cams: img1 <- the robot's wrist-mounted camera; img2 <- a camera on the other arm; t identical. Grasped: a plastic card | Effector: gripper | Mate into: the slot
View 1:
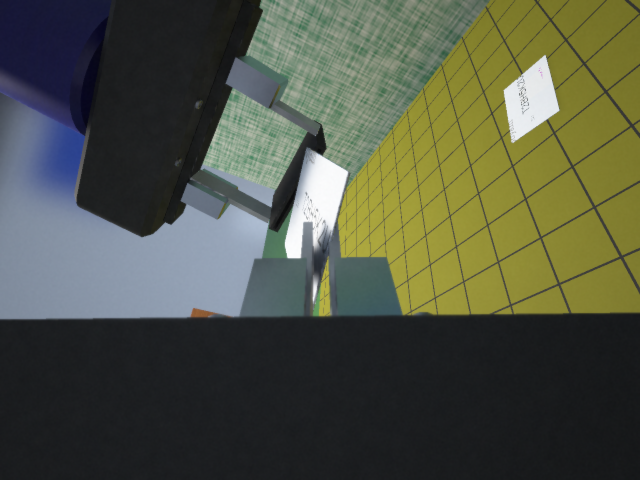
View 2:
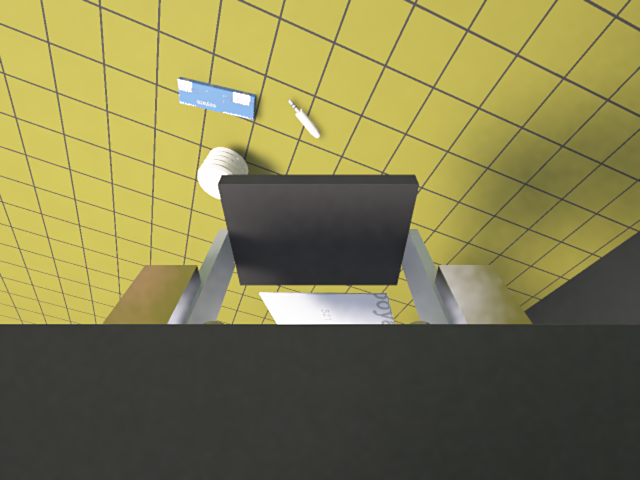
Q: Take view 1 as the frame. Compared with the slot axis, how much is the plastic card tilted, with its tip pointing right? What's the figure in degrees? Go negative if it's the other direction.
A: -6

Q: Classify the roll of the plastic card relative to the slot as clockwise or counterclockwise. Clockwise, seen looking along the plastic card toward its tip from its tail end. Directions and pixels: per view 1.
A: Counterclockwise

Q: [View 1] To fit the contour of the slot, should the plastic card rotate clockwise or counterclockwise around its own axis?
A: Clockwise

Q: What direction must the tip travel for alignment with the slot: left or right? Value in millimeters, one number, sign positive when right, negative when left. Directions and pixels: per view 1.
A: -0.1

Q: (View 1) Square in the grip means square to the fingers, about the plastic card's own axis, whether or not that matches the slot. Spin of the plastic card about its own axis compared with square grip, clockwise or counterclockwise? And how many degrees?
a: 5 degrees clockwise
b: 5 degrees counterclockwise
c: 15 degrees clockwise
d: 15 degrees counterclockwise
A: c

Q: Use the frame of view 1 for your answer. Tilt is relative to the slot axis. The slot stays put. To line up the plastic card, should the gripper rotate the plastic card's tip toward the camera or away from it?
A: Rotate the tip 15° toward the camera.

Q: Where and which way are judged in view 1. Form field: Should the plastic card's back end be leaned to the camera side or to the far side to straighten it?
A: The back end should be leaned 15° to the far side.
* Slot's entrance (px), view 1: (295,191)
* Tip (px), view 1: (295,197)
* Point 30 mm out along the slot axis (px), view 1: (295,219)
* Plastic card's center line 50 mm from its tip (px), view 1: (309,224)
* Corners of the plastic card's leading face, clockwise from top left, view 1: (305,149), (307,150), (286,241), (285,241)
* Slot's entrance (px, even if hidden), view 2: (318,280)
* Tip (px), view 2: (318,293)
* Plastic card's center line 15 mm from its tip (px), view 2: (328,315)
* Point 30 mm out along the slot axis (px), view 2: (318,326)
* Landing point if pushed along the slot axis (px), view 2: (318,280)
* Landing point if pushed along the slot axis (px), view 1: (296,191)
